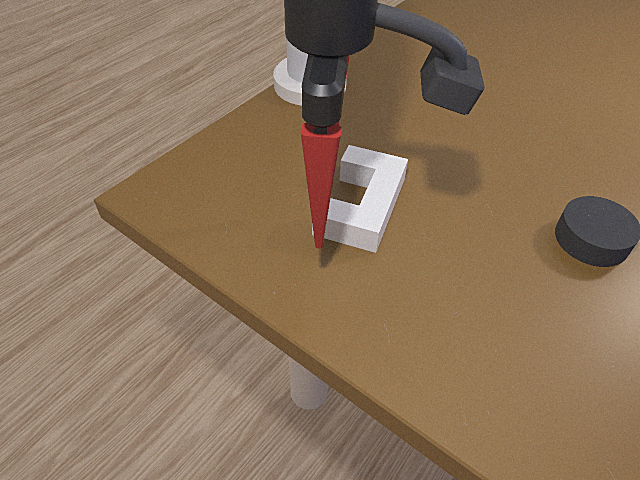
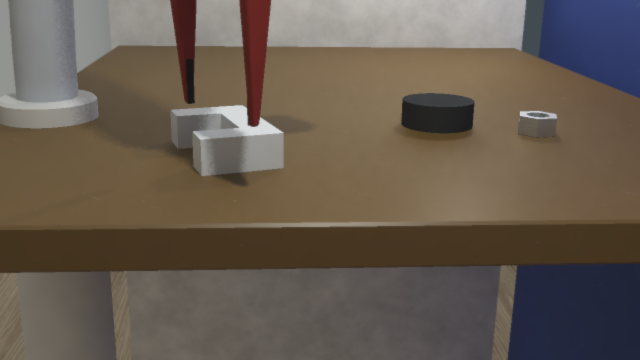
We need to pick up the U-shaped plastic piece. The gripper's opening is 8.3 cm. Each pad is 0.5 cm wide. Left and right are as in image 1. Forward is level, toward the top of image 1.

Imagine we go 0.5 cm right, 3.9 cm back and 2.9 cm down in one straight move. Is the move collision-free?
No
